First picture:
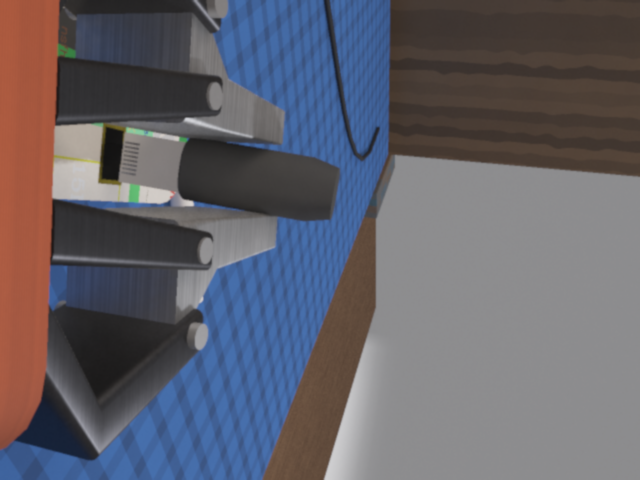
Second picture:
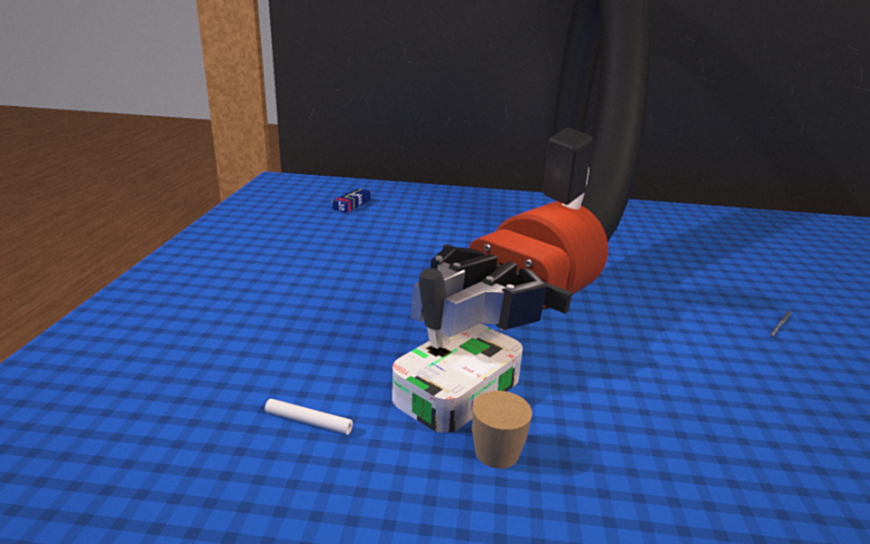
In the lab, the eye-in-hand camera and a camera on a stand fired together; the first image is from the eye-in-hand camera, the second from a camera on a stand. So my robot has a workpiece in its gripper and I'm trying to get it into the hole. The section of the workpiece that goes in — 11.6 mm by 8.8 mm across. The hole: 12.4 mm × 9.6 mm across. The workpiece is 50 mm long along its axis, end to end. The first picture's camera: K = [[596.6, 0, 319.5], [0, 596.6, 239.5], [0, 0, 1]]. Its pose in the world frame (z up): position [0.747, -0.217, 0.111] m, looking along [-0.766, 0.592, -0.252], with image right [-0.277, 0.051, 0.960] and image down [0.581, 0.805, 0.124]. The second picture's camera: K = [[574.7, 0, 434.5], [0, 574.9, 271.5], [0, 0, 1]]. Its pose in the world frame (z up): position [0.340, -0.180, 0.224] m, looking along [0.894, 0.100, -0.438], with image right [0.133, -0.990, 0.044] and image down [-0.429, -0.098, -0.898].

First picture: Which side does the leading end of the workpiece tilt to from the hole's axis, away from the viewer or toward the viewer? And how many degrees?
toward, 9 degrees
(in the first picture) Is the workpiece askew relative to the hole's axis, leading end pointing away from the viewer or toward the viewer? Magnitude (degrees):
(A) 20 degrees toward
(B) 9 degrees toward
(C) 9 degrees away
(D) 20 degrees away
B
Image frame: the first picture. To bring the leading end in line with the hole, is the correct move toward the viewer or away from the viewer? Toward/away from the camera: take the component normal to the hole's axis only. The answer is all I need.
away
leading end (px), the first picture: (127, 157)
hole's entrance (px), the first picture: (112, 154)
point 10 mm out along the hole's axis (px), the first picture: (149, 158)
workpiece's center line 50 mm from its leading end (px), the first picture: (334, 193)
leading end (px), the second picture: (439, 342)
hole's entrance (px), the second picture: (438, 350)
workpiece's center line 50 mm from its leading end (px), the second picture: (430, 273)
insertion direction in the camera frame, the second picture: [-0.04, 0.90, 0.44]
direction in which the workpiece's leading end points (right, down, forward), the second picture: [0.11, 0.85, 0.51]
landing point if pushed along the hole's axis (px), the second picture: (439, 349)
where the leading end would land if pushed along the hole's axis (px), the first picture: (109, 155)
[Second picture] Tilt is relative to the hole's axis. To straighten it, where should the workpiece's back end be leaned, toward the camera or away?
It should be leaned away from the camera.
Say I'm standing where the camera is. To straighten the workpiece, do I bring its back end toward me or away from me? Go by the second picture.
Away
